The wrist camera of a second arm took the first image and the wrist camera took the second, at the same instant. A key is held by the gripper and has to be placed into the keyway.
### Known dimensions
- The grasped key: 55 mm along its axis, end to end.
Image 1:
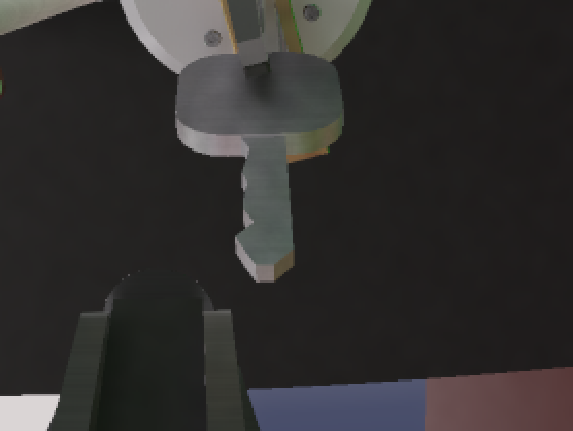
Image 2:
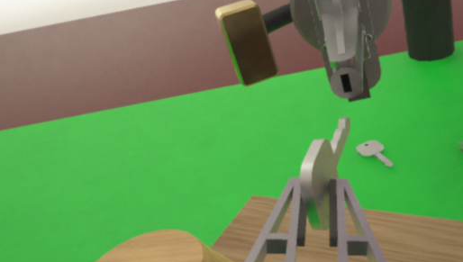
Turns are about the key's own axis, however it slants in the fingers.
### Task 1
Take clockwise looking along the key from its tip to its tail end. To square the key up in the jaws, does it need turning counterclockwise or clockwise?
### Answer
counterclockwise
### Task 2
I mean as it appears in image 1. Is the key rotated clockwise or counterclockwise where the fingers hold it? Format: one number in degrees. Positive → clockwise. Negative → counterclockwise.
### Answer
14
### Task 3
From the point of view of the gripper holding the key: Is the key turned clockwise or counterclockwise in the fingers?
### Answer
counterclockwise
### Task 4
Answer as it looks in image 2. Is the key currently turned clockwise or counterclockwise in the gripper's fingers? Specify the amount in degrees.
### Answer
counterclockwise, 14°
